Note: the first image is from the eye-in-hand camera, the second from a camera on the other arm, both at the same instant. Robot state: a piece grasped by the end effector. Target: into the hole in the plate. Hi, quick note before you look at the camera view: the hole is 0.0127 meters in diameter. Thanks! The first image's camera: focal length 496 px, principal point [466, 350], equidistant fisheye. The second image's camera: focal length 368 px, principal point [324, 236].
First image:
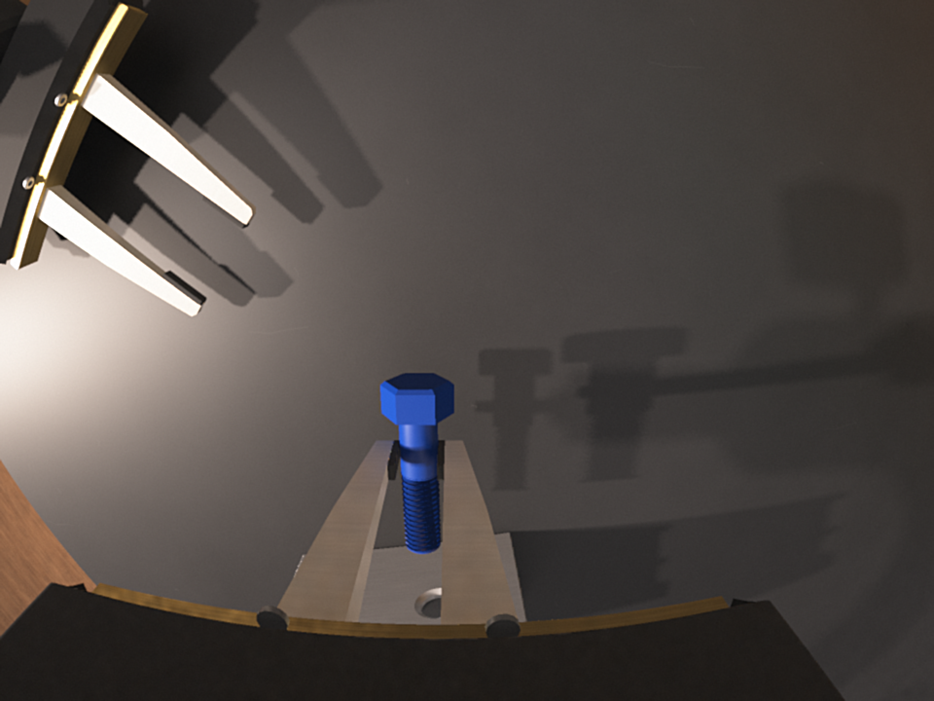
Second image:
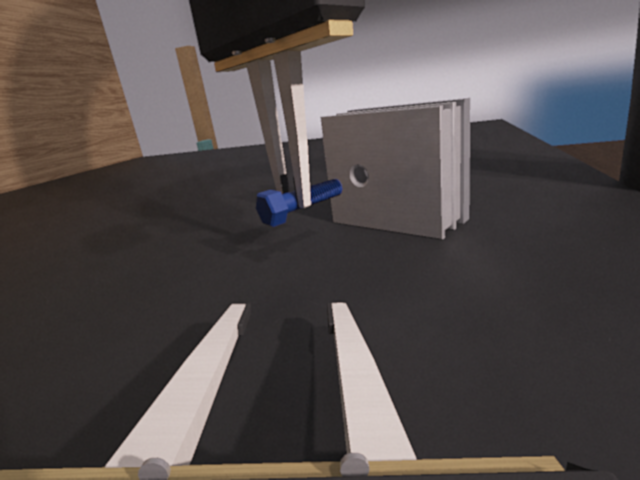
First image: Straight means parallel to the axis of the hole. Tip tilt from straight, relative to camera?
2° away from the camera.

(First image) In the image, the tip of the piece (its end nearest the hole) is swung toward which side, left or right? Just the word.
left

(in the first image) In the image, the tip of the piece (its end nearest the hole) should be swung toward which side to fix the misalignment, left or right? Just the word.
right

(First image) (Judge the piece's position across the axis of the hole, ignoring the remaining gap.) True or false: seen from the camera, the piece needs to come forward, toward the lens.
True

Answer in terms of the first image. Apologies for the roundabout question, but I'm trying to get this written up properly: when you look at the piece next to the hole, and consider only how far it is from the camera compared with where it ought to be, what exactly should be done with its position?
Move it closer to the camera

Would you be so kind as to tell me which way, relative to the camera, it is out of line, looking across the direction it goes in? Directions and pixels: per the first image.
Away from the camera
